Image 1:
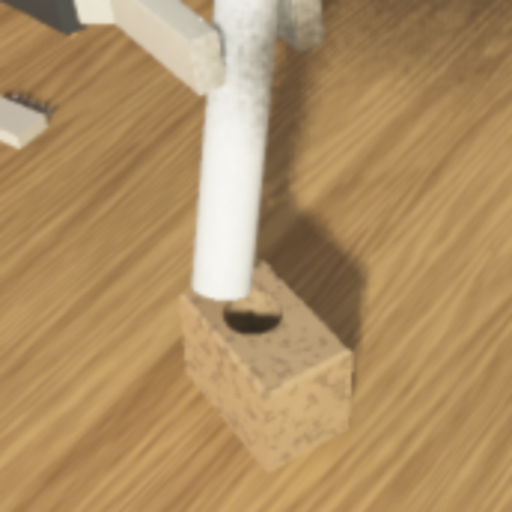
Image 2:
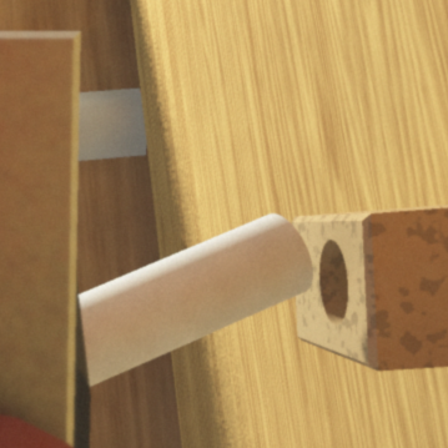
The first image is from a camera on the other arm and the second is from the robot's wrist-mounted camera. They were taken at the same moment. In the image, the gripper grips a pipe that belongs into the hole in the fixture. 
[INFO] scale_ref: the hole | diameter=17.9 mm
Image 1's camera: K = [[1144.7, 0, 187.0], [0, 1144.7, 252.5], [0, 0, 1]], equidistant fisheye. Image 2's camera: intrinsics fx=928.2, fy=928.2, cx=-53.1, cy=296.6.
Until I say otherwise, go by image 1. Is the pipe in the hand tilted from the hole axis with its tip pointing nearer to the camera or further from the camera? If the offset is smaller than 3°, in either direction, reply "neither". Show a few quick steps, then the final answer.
If it were straight, the pipe would be seen about 44° from end-on
It's seen about 66° from end-on
Its rear end leans 66 - 44 = 22° further from the camera, so its tip points nearer to the camera
So: Nearer
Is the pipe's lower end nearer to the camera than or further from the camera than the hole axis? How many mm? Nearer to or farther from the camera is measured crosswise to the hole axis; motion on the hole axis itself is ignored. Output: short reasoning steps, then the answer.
Image 1: tip at (221, 286), hole at (252, 312)
Image 2: tip at (285, 253), hole at (333, 282)
Let g be the gap along the axis, d the offset away from image 1's camera, and s the offset to the right in image 1
s ≈ -8.6 mm
In image 1 it looks 7.8 mm out along the axis: 0.68 g + 0.73 d + 0.01 s = 7.8
In image 2 it looks 8.4 mm out along the axis: 0.95 g - 0.25 d + 0.18 s = 8.4
Solving: g = 10.7 mm, d = 0.8 mm
So: Further, 0.8 mm
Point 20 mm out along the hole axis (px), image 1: (250, 264)
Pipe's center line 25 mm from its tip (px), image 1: (229, 205)
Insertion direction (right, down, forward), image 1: [0.06, 0.72, 0.69]
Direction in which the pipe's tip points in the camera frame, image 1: [-0.07, 0.92, 0.39]
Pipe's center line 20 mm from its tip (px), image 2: (199, 290)
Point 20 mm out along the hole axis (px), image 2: (234, 289)
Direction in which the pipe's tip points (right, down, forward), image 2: [0.91, -0.38, 0.14]
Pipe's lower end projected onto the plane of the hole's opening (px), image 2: (340, 249)
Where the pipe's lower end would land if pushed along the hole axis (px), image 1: (223, 311)
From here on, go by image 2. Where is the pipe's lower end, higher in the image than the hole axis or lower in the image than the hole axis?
Higher
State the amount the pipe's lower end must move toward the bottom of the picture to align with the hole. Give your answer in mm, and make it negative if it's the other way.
+6.6
